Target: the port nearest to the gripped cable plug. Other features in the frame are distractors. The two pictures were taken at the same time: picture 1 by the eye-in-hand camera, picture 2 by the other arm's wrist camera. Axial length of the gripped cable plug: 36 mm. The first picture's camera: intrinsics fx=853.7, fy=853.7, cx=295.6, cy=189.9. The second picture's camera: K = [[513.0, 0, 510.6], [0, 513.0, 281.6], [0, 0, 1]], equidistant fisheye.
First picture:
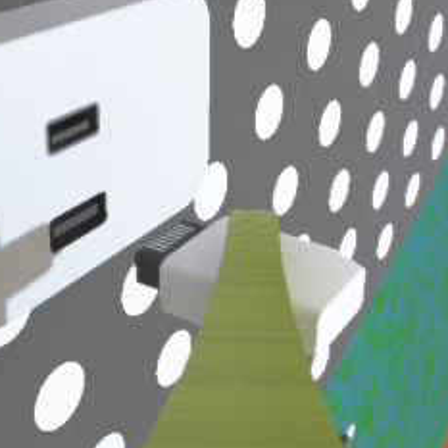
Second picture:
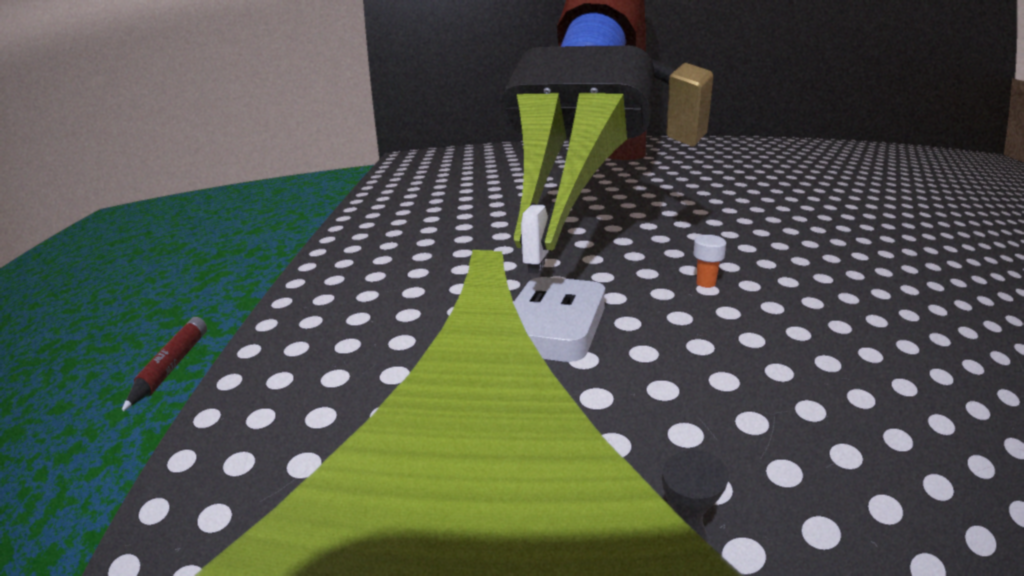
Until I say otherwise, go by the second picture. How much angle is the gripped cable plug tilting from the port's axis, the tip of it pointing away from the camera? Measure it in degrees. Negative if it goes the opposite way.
0
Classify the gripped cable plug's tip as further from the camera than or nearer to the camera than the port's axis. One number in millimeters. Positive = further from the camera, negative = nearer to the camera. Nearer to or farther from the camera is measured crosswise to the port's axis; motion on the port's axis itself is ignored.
0.1
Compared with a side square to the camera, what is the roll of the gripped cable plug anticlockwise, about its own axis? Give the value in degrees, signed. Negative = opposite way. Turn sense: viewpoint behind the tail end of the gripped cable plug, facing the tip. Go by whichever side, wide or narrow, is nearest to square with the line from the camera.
-18
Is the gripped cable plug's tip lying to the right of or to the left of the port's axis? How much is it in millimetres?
Left, 0.3 mm
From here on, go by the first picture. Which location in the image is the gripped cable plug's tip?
(160, 250)
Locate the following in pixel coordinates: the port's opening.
(79, 221)
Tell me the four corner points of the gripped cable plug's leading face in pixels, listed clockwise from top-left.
(133, 252), (184, 217), (184, 248), (134, 284)
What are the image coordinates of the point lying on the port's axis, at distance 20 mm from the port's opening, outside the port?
(167, 250)
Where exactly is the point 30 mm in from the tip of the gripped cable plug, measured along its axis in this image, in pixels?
(310, 299)
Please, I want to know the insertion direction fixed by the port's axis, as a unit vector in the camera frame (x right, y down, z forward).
[-0.88, -0.25, 0.40]
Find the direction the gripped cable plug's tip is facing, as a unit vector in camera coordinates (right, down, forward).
[-0.88, -0.25, 0.40]
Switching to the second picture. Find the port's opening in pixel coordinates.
(538, 296)
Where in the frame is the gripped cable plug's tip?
(536, 268)
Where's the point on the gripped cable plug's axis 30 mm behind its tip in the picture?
(534, 219)
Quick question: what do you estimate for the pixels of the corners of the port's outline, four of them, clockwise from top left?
(536, 290), (547, 291), (540, 302), (528, 301)
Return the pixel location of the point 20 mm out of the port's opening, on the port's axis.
(536, 265)
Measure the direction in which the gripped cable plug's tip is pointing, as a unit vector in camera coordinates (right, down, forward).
[0.05, 0.91, 0.42]
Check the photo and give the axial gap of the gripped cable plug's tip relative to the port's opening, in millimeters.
18.5 mm
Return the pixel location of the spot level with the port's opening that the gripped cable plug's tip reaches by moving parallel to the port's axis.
(537, 296)
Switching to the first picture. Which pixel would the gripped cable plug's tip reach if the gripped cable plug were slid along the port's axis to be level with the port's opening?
(79, 222)
